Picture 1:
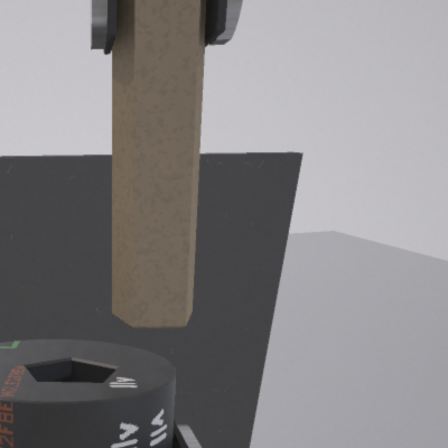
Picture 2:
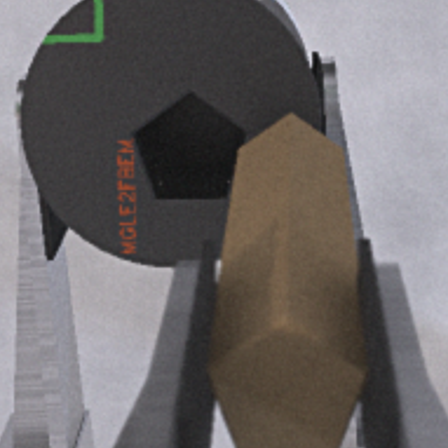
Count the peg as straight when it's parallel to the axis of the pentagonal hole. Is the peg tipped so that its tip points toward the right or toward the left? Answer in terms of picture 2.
Its tip points toward the right.

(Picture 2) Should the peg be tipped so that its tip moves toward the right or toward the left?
Its tip should move toward the left.

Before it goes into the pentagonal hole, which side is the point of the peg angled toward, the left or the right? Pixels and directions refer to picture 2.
It's angled toward the right.

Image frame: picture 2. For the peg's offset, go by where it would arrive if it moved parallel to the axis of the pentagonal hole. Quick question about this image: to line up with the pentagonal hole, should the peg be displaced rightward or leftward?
It should be displaced leftward.

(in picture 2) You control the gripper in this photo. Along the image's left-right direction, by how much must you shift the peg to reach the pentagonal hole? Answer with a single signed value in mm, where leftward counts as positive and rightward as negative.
+16.5 mm

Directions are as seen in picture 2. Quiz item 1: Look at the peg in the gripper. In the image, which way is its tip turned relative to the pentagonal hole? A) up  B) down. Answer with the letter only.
A

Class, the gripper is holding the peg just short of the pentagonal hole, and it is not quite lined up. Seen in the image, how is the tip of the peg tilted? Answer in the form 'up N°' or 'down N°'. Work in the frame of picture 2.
up 6°
